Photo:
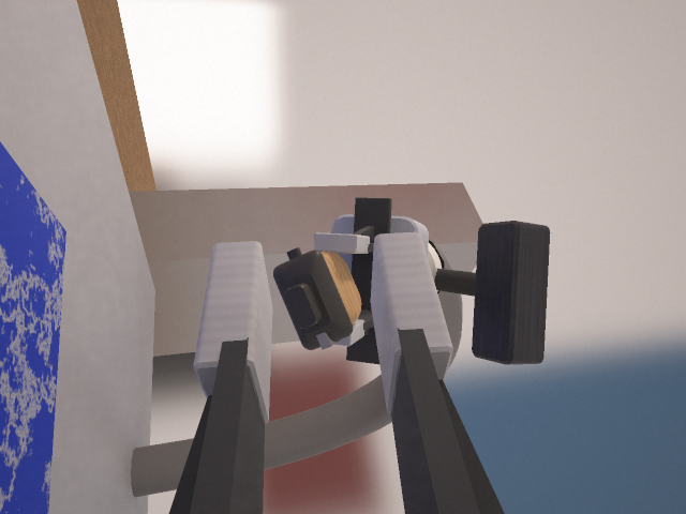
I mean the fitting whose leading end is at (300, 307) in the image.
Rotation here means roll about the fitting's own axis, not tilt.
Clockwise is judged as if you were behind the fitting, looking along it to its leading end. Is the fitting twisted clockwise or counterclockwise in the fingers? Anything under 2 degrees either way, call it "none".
clockwise

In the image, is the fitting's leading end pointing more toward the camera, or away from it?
toward

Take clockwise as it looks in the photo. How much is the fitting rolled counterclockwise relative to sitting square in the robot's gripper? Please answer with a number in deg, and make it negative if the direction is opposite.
26.0
